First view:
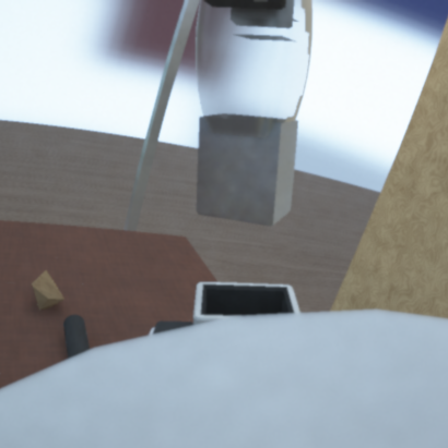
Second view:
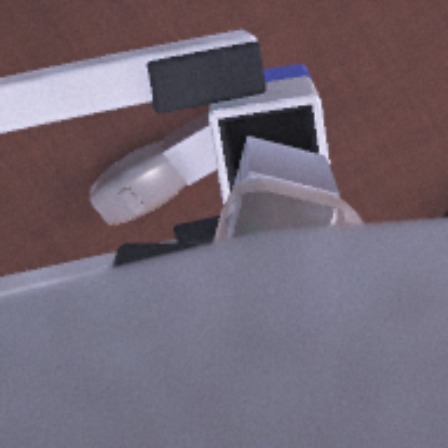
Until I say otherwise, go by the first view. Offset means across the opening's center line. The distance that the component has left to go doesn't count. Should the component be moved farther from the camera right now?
Yes
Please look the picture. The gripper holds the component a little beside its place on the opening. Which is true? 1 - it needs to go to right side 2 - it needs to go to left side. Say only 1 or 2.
1
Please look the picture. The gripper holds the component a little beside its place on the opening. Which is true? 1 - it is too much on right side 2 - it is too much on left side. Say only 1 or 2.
2
